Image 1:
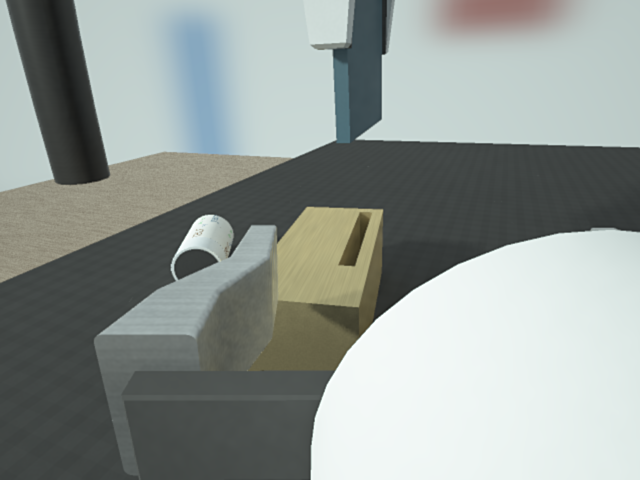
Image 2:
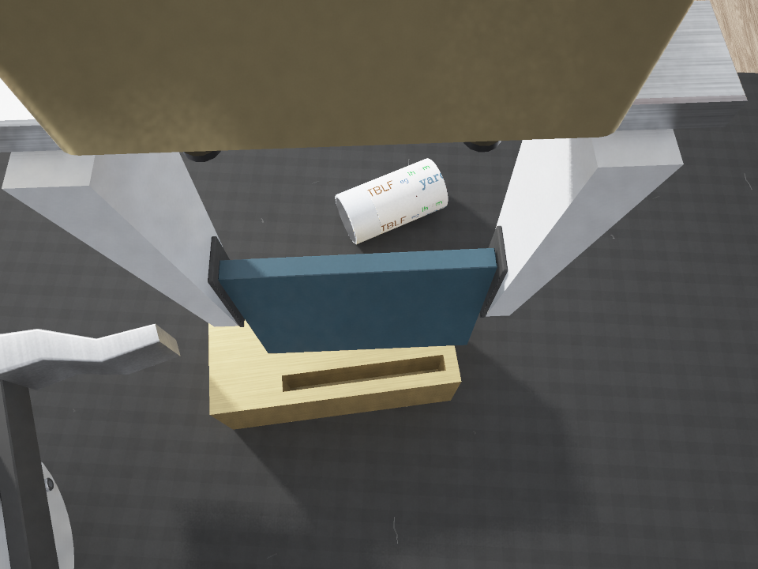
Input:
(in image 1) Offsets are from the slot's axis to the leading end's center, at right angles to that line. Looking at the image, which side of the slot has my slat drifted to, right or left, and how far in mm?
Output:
Right, 2.0 mm
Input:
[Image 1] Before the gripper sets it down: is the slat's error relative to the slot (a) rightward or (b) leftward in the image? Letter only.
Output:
a
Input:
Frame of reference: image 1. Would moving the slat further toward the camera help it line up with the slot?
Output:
Yes
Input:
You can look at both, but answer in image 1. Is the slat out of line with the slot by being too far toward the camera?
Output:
No
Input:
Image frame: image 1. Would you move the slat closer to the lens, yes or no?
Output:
Yes
